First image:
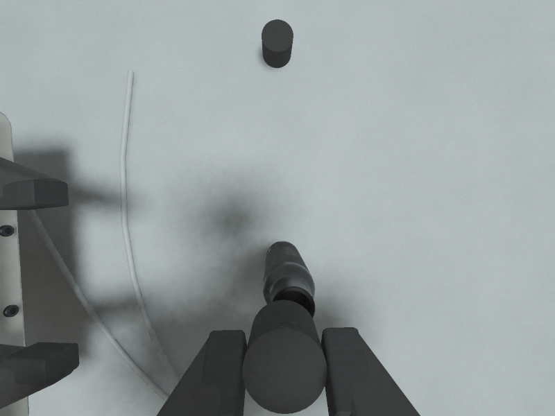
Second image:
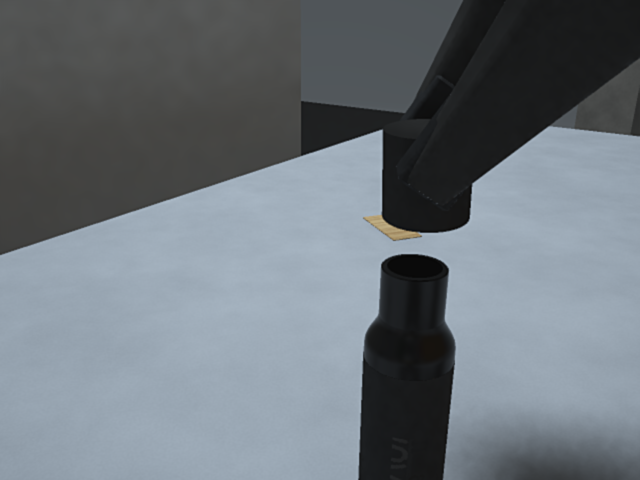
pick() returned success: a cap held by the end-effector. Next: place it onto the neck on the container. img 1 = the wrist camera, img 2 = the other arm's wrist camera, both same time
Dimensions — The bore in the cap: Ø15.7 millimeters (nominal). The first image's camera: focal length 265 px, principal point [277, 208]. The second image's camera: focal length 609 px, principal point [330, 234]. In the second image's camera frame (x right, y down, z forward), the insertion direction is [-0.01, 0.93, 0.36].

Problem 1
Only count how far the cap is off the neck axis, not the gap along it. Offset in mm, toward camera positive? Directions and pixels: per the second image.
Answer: 3.6 mm
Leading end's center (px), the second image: [425, 217]
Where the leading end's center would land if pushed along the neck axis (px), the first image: [281, 312]
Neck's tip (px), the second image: [414, 266]
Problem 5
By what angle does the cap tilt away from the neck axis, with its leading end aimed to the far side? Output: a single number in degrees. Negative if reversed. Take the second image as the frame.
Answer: 2
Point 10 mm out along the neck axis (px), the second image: [417, 224]
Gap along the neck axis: 13.0 mm
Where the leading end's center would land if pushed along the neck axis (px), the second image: [421, 273]
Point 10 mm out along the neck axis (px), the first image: [295, 322]
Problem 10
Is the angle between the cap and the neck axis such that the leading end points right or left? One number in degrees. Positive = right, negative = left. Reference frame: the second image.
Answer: 2
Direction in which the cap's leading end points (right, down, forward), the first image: [0.01, 0.01, 1.00]
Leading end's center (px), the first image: [283, 331]
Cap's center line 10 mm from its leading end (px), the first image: [284, 349]
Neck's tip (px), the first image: [292, 309]
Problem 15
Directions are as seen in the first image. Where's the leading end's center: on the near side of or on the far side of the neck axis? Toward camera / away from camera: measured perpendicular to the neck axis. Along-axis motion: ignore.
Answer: Far side
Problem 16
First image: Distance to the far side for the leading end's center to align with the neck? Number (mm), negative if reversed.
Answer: -0.6
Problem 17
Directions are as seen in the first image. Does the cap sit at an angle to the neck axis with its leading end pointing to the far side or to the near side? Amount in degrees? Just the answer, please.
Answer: 2° to the far side
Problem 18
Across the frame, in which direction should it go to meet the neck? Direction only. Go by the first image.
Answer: right
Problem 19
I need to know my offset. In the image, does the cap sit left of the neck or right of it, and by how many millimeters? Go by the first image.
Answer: Left of it, 3.8 mm
